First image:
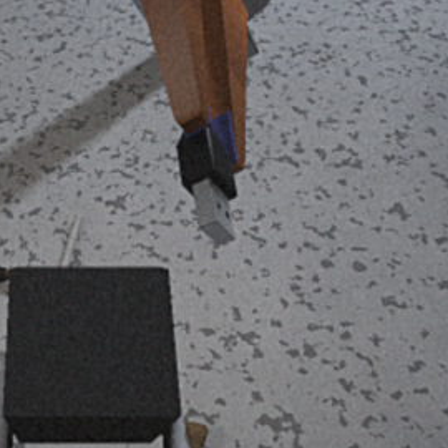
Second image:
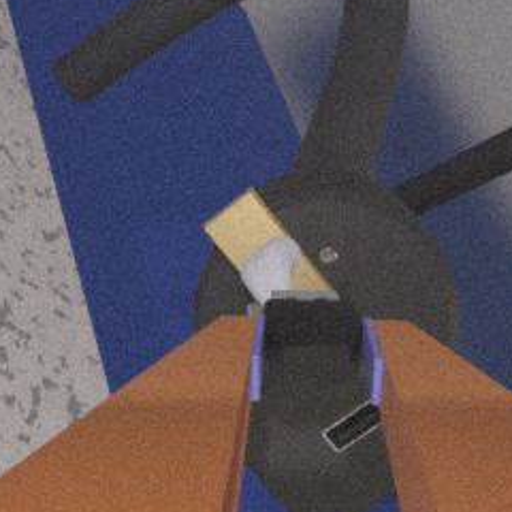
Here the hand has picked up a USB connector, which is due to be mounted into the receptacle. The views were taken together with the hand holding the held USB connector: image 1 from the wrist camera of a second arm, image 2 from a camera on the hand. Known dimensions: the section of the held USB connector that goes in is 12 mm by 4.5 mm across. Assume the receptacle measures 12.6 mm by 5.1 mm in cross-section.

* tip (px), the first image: (217, 234)
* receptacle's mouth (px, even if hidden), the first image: (90, 289)
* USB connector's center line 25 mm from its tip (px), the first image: (203, 149)
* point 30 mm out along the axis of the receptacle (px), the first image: (88, 191)
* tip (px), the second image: (303, 301)
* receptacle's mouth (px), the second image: (355, 425)
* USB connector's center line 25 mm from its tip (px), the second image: (314, 352)
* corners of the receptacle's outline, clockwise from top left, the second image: (323, 433), (372, 399), (387, 417), (338, 450)
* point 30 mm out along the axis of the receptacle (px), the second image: (368, 506)
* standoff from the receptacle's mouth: 10 mm
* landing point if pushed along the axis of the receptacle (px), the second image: (303, 286)
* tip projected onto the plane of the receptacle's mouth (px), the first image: (222, 270)

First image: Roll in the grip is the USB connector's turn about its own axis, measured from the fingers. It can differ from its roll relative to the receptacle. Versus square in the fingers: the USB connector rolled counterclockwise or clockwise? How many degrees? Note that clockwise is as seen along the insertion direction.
0°

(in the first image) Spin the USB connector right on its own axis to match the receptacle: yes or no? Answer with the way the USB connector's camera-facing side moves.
yes

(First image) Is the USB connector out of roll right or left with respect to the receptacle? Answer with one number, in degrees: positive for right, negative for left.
-40

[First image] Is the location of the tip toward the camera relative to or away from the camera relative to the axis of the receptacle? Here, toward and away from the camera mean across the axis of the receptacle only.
toward

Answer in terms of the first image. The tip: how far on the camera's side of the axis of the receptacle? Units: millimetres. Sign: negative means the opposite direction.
4

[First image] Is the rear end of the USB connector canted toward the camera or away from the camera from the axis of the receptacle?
toward

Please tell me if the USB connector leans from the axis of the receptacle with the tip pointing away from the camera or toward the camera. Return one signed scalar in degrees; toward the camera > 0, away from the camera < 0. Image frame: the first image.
-3

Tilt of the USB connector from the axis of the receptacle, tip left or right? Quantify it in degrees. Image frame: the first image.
right, 2°
